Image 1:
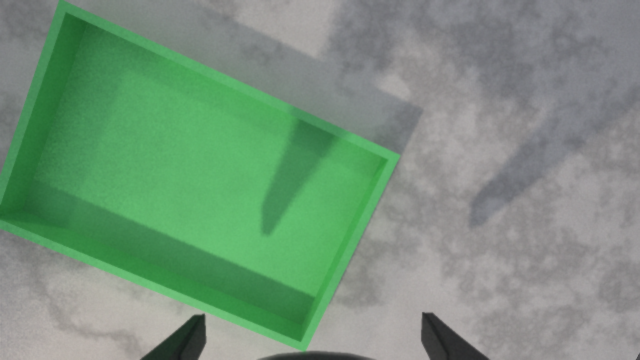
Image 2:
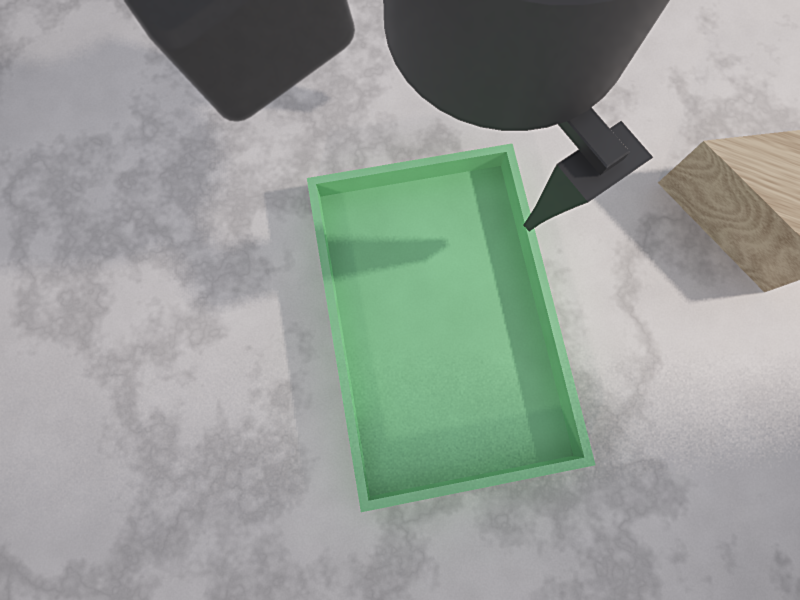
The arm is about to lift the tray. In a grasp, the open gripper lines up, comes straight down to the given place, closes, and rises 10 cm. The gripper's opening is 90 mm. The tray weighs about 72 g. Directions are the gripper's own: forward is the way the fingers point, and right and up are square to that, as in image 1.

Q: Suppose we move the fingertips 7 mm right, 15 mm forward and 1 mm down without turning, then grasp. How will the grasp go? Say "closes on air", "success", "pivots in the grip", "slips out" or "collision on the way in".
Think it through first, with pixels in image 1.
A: Open fingertips: (231, 312) and (426, 311)
Their height above the table: 22 mm
Way in: clear.
Between the pads: nothing. They close 4 mm short of it.
Answer: closes on air
